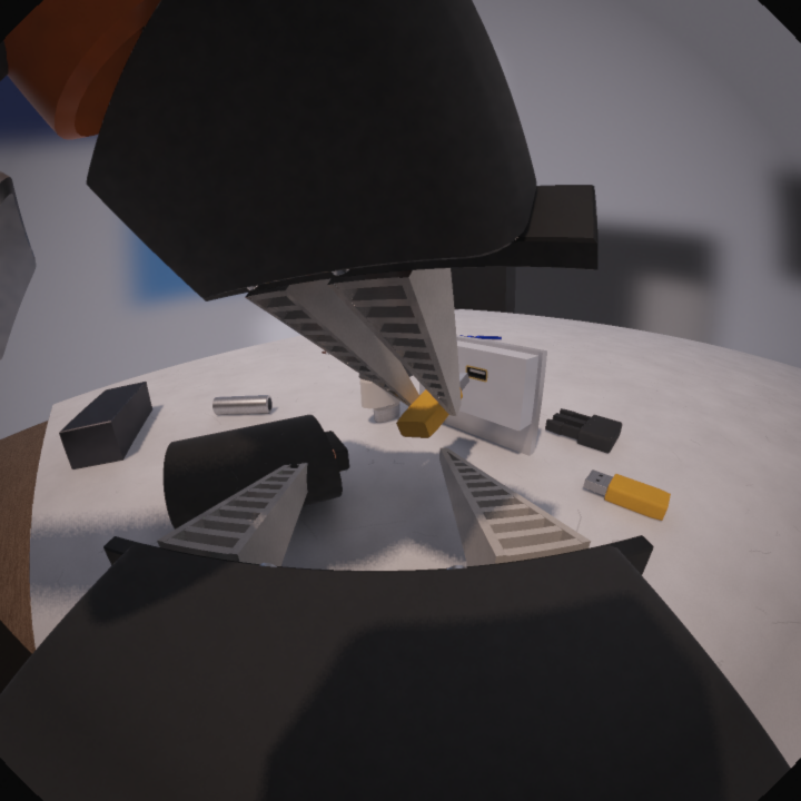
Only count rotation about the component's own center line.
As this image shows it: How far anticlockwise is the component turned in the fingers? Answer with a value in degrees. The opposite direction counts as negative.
11
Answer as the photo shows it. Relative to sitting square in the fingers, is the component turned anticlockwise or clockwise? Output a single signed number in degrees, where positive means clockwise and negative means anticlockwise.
-11
